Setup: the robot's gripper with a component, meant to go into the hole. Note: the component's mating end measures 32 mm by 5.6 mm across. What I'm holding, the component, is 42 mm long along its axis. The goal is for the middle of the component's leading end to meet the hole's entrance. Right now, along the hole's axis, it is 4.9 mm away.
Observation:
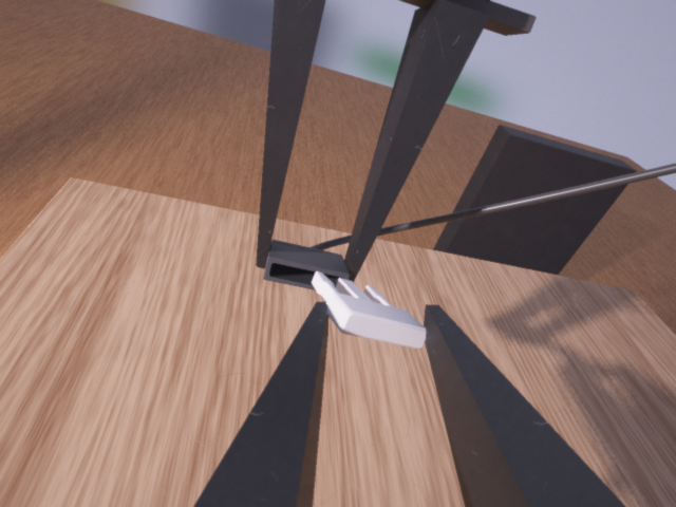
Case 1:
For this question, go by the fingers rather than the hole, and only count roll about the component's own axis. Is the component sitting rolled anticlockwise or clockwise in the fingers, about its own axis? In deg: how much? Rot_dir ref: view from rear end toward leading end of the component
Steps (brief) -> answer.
Across its leading end, its midline runs from (340, 290) to (345, 279)
Square in the fingers, that would run from (342, 290) to (343, 279)
So it's rolled about 23° clockwise
=> clockwise, 23°
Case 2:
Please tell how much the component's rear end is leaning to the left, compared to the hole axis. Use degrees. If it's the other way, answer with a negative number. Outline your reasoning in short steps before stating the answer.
Leading end at (342, 285)
30 mm back along its center line: (372, 316)
If it were straight, that would be at (351, 312)
The difference has a component of 19.7 px to the right
At about 2.69 px/mm, that's 19.7 / 2.69 = 7.3 mm
Its rear end leans asin(7.3 / 30) = 14° that way, so its leading end points to the left
=> -14
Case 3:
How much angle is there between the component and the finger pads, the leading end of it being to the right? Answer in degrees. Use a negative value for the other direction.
-23
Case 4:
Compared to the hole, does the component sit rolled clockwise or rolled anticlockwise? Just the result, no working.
clockwise
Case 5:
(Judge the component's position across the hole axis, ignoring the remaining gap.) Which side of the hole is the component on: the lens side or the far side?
the far side
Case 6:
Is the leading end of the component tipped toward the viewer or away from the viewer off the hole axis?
toward
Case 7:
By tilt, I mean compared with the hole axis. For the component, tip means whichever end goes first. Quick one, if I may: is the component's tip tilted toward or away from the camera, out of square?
Toward
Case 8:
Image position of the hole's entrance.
(307, 277)
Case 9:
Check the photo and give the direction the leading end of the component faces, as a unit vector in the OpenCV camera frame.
[-0.36, -0.32, 0.88]
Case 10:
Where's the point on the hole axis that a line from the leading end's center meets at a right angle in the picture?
(307, 280)
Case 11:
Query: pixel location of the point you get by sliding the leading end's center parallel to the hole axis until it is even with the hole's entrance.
(341, 281)
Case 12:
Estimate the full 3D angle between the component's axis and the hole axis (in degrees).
16°
